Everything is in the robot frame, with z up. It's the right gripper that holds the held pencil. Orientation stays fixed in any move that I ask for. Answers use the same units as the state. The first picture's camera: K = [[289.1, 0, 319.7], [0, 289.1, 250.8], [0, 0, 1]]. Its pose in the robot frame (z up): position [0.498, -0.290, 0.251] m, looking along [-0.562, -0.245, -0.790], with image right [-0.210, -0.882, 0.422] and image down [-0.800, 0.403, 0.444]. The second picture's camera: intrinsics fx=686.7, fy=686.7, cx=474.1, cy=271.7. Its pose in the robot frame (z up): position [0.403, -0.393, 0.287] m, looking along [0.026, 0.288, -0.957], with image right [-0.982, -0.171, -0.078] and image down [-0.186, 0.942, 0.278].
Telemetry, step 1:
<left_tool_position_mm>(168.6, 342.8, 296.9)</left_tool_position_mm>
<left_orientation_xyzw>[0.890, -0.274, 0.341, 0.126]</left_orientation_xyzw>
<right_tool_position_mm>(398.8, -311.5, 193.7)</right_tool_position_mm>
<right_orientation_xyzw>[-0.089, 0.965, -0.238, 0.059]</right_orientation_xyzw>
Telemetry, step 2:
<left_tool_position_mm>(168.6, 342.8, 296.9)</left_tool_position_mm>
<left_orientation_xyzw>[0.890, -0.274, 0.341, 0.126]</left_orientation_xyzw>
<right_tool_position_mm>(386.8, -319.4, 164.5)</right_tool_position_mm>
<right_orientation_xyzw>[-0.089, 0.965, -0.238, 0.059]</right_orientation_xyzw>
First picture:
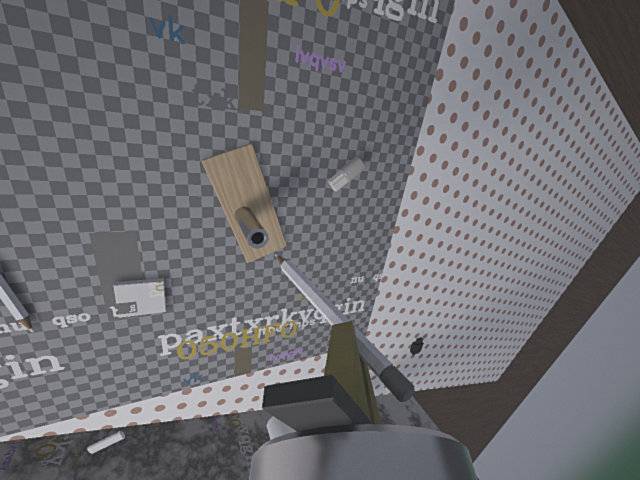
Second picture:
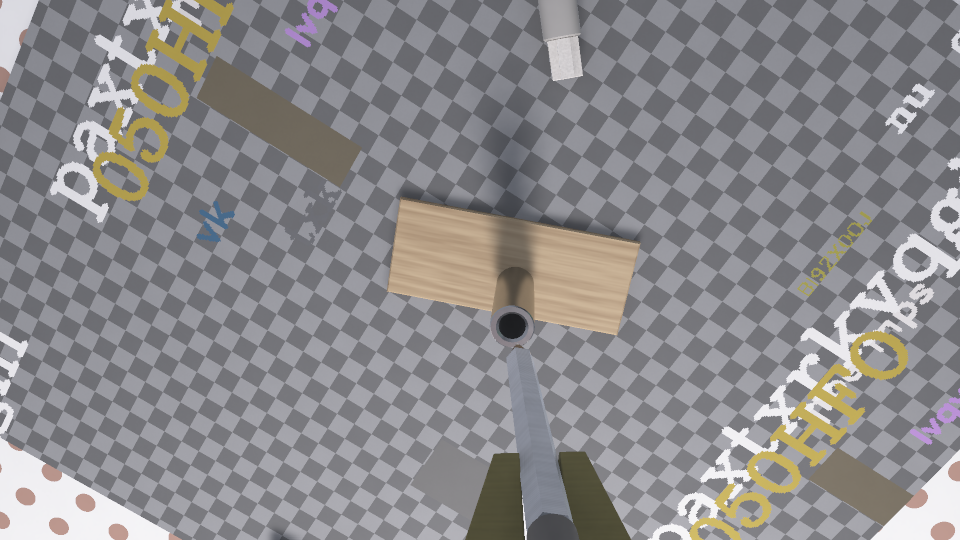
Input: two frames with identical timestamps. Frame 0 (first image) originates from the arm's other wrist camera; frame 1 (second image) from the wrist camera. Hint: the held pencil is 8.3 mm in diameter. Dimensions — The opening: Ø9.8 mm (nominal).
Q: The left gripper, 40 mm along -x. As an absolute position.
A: (128.6, 342.8, 296.9)

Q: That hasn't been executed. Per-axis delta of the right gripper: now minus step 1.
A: (-12.0, -7.9, -29.2)
